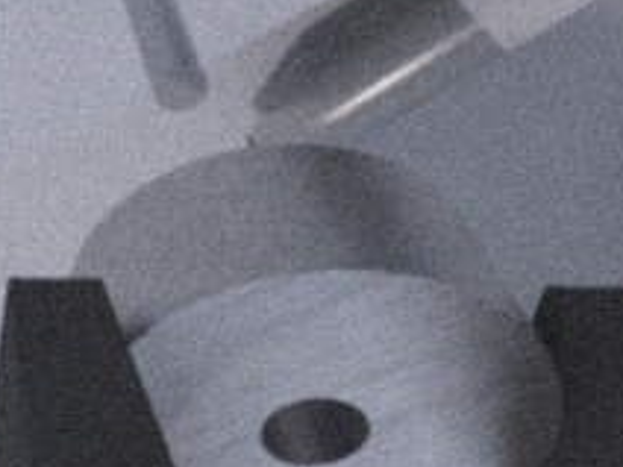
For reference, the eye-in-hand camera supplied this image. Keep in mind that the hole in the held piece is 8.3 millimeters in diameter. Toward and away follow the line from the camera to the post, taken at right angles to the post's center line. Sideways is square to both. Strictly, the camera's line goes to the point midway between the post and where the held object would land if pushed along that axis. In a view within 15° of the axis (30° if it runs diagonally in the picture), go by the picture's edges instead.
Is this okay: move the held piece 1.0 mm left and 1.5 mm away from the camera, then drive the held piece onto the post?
Yes. It's already straight, so go ahead.
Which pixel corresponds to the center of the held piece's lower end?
(264, 295)
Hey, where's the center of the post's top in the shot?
(180, 90)
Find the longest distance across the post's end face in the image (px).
57
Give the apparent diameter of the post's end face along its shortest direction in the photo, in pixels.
43
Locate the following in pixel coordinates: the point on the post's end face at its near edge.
(173, 69)
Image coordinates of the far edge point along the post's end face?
(187, 110)
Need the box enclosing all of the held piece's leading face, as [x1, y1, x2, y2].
[66, 141, 477, 423]
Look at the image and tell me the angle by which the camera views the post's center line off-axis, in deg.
37
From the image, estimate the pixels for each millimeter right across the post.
8.9
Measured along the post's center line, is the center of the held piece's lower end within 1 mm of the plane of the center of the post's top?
No
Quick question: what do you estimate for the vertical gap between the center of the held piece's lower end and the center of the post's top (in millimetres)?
34.5
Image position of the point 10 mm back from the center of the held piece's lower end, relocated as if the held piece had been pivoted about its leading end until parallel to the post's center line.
(296, 384)
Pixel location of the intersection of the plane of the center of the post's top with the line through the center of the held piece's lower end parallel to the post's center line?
(185, 78)
